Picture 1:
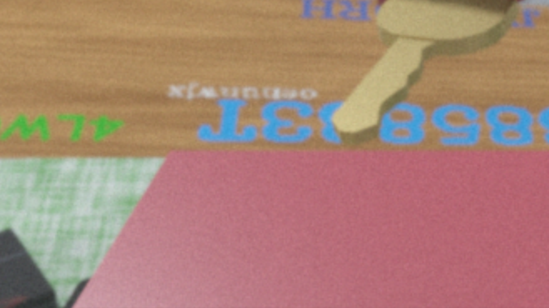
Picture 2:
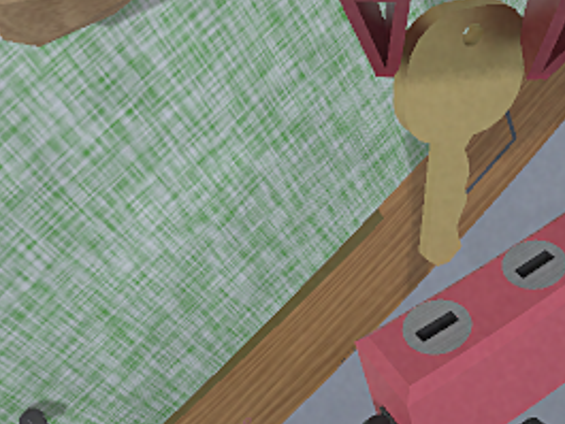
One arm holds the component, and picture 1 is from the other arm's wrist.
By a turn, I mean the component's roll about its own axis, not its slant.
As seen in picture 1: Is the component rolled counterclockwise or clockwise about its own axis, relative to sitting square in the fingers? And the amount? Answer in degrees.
clockwise, 27 deg
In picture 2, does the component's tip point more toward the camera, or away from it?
away
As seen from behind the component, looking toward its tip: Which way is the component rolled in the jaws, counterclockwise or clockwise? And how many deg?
counterclockwise, 27 deg
